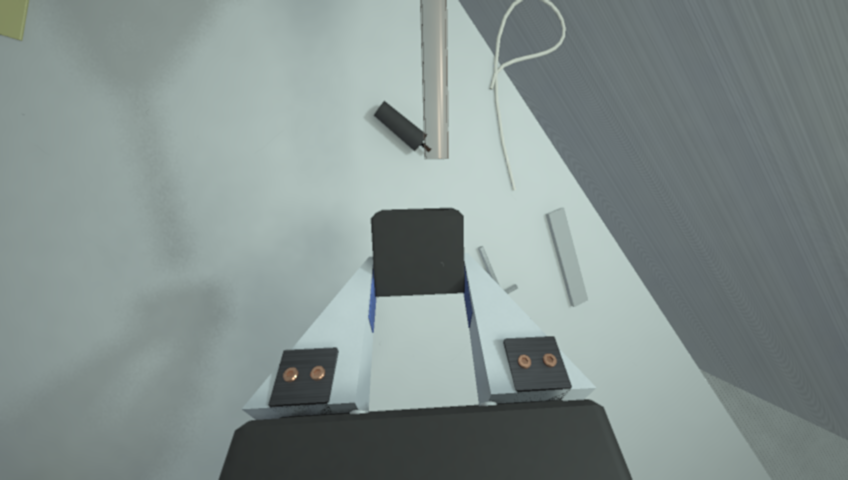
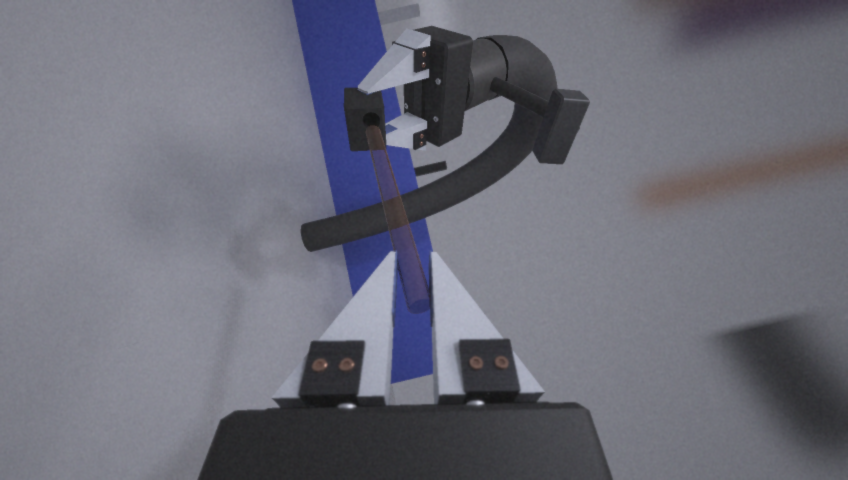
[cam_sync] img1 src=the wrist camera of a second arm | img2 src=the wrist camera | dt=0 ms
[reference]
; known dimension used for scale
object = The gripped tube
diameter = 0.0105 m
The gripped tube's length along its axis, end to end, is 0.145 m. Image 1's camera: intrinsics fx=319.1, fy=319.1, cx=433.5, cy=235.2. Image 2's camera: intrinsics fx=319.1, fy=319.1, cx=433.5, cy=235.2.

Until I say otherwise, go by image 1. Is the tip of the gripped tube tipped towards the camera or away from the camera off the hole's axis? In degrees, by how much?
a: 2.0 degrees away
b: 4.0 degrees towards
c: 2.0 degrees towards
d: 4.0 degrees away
d
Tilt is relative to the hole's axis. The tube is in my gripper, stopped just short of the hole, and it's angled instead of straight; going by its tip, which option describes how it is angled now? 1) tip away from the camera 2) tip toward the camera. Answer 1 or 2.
1
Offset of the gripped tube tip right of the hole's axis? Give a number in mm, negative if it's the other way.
2
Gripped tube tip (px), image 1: [436, 159]
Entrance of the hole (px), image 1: [433, 209]
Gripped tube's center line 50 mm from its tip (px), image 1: [434, 27]
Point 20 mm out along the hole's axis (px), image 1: [432, 162]
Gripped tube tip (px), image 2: [373, 132]
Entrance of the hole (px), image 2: [371, 120]
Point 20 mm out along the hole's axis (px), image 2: [373, 133]
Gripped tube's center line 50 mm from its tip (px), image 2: [383, 172]
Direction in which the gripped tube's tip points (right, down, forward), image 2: [-0.26, -0.69, 0.67]
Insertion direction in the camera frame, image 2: [-0.19, -0.70, 0.68]
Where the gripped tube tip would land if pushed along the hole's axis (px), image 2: [371, 118]
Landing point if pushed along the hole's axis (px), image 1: [438, 209]
